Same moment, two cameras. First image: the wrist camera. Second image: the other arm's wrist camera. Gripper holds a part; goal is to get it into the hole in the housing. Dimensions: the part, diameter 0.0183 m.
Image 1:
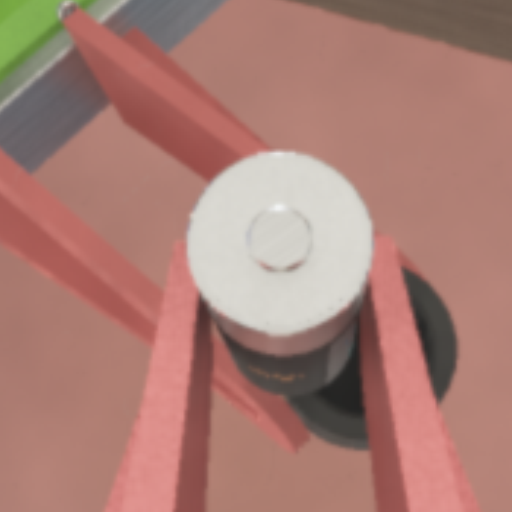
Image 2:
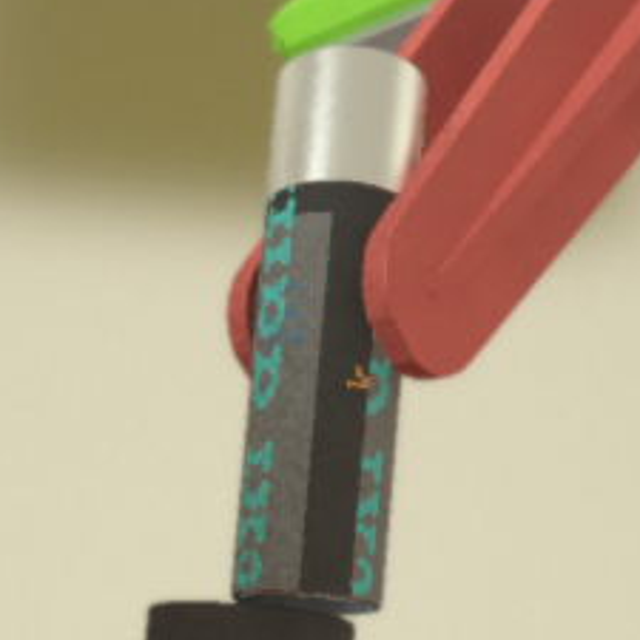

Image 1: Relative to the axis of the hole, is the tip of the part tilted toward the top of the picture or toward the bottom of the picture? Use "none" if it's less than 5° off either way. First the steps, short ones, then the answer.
Tip at (289, 332)
50 mm back along its center line: (283, 269)
If it were straight, that would be at (281, 265)
The difference has a component of 3.6 px toward the bottom of the picture
At about 9.08 px/mm, that's 3.6 / 9.08 = 0.4 mm
Its rear end leans asin(0.4 / 50) = 0° that way
Answer: none
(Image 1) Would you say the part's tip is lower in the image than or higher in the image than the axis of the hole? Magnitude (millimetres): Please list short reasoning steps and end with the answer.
Tip at (289, 332), hole at (366, 347)
Gap along the axis ≈ 0.7 mm
Pushed straight in, it lands at (289, 333)
Its miss has a component of 14.1 px toward the top of the picture
Scale that way ≈ 6.87 px/mm
Offset = 14.1 / 6.87 = 2.1 mm
Answer: 2.1 mm higher
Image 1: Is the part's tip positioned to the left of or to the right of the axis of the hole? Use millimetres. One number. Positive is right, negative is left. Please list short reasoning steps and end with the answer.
Tip at (289, 332), hole at (366, 347)
Gap along the axis ≈ 0.7 mm
Pushed straight in, it lands at (289, 333)
Its miss has a component of 76.4 px left
Scale that way ≈ 6.91 px/mm
Offset = 76.4 / 6.91 = 11.1 mm
Answer: -11.1
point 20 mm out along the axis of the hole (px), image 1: (371, 326)
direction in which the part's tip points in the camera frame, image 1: [0.01, 0.22, 0.97]
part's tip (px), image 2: (305, 605)
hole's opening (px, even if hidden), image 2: (251, 615)
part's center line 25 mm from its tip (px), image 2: (323, 401)
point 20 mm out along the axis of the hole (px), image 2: (265, 460)
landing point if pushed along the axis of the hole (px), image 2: (305, 611)
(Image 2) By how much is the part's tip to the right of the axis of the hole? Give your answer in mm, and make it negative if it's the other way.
6.5
